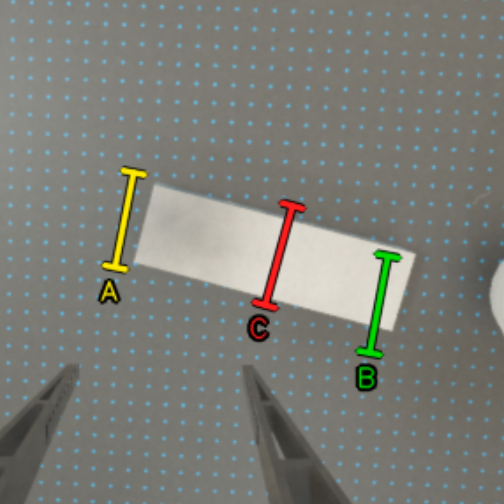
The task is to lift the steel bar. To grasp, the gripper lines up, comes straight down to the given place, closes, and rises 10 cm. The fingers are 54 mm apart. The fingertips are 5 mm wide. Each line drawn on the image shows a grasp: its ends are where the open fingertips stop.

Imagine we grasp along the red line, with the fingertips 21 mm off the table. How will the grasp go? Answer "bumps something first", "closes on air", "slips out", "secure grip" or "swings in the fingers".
closes on air
